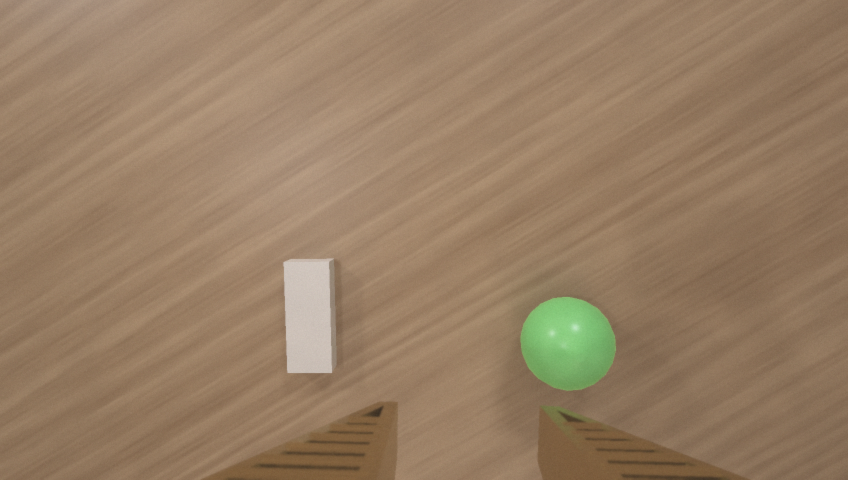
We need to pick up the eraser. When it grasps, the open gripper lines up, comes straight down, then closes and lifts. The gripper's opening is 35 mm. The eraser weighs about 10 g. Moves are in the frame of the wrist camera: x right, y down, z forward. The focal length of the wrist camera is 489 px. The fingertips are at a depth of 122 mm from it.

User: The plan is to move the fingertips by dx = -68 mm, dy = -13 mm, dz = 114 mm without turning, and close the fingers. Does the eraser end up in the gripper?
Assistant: Yes.

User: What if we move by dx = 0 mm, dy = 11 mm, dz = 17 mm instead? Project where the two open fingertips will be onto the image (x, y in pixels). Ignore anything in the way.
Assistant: [400, 443] and [524, 447]

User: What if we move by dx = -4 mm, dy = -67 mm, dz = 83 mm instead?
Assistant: [398, 193] and [482, 195]

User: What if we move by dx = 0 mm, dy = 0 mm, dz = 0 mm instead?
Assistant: [397, 429] and [538, 433]

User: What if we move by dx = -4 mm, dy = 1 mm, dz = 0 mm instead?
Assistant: [382, 432] and [523, 436]
